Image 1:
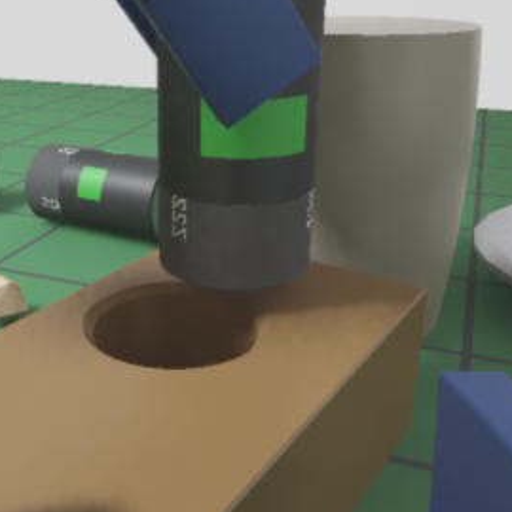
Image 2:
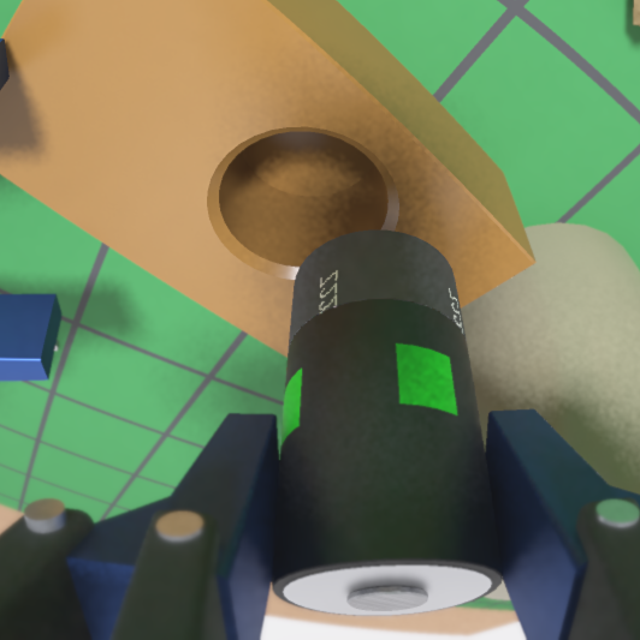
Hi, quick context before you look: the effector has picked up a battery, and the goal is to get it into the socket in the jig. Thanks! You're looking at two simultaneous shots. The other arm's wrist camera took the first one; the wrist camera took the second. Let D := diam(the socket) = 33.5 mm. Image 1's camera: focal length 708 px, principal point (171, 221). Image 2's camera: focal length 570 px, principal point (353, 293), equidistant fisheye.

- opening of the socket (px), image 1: (175, 320)
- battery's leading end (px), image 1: (233, 259)
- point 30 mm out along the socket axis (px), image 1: (174, 177)
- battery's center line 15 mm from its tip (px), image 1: (235, 194)
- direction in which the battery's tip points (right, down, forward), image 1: [0.01, 0.94, 0.34]
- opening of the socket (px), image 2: (302, 211)
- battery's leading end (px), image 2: (374, 291)
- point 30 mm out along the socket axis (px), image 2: (291, 329)
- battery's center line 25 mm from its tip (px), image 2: (379, 392)
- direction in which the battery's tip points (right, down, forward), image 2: [-0.01, -0.71, 0.70]
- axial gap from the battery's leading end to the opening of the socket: 6.2 mm
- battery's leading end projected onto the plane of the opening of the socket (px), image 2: (373, 270)
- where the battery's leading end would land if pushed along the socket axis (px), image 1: (233, 284)
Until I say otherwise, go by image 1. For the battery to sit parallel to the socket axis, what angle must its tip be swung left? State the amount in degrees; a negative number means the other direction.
0
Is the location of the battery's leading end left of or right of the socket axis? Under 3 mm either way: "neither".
right
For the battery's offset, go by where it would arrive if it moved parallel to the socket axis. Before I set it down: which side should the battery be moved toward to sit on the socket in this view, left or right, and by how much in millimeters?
Left, 12.2 millimeters
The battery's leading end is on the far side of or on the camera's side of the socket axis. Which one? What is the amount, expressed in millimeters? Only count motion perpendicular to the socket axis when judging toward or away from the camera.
17.4 mm to the far side
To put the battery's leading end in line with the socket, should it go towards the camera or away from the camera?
towards
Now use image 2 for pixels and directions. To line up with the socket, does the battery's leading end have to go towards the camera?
yes
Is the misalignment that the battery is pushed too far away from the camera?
Yes
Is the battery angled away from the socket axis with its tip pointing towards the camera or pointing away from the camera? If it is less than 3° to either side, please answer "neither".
neither
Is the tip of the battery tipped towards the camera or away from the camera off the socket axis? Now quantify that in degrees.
0°
